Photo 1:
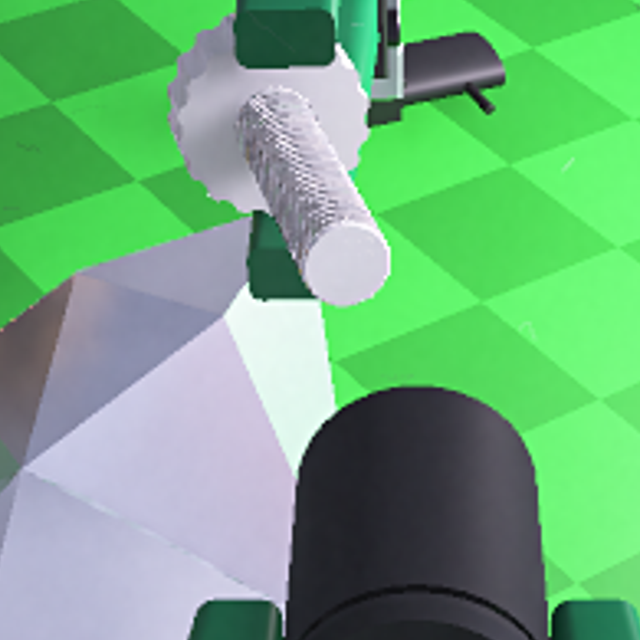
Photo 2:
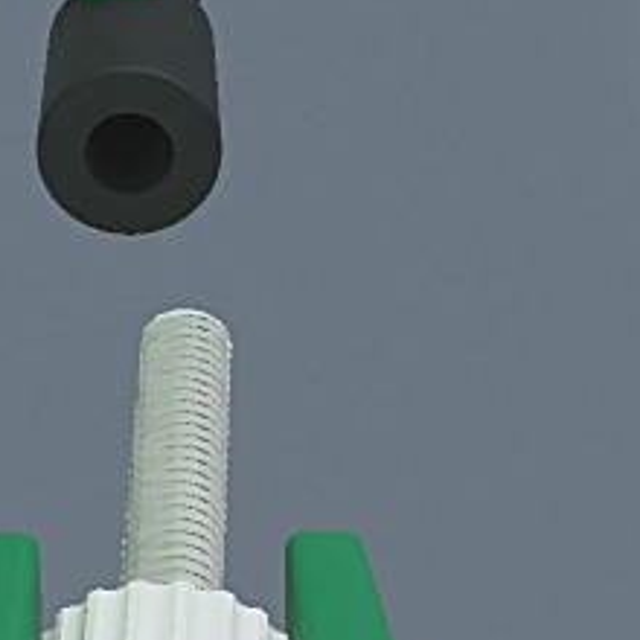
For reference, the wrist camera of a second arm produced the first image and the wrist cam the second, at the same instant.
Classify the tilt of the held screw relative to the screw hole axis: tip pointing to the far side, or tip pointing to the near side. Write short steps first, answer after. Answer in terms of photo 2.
Tip at (186, 340)
30 mm back along its center line: (169, 612)
If it were straight, that would be at (192, 543)
The difference has a component of 76.6 px to the far side
At about 11.06 px/mm, that's 76.6 / 11.06 = 6.9 mm
Its back end leans asin(6.9 / 30) = 13° that way, so its tip points to the near side
Final answer: near side
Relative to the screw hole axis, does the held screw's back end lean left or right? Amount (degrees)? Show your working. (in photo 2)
Tip at (186, 340)
30 mm back along its center line: (169, 612)
If it were straight, that would be at (192, 543)
The difference has a component of 22.5 px left
At about 13.36 px/mm, that's 22.5 / 13.36 = 1.7 mm
Its back end leans asin(1.7 / 30) = 3° that way, so its tip points right
Final answer: left, 3 degrees
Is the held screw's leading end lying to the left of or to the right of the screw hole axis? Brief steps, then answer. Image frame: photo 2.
Tip at (186, 340), screw hole at (129, 153)
Gap along the axis ≈ 26.5 mm
Pushed straight in, it lands at (181, 206)
Its miss has a component of 52.3 px right
Scale that way ≈ 10.23 px/mm
Offset = 52.3 / 10.23 = 5.1 mm
Final answer: right
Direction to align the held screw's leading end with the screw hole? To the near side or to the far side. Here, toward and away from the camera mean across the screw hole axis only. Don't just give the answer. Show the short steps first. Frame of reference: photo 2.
Photo 2: tip at (186, 340), screw hole at (129, 153)
Photo 1: tip at (347, 265), screw hole at (416, 487)
Let g be the gap along the axis, d the offset away from photo 2's camera, and s the offset to the right in photo 2
s ≈ 5.1 mm
In photo 2 it looks 16.2 mm out along the axis: 0.42 g + 0.91 d - 0.03 s = 16.2
In photo 1 it looks 18.5 mm out along the axis: 0.54 g - 0.02 d + 0.84 s = 18.5
Solving: g = 26.5 mm, d = 5.7 mm
Final answer: near side
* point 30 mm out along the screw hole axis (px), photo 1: (416, 298)
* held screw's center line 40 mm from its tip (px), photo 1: (265, 107)
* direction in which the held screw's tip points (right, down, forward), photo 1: [0.23, 0.34, -0.91]
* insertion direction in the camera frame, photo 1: [0.00, 0.41, -0.91]
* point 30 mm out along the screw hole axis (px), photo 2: (126, 302)
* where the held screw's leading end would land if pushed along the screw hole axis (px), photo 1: (337, 430)
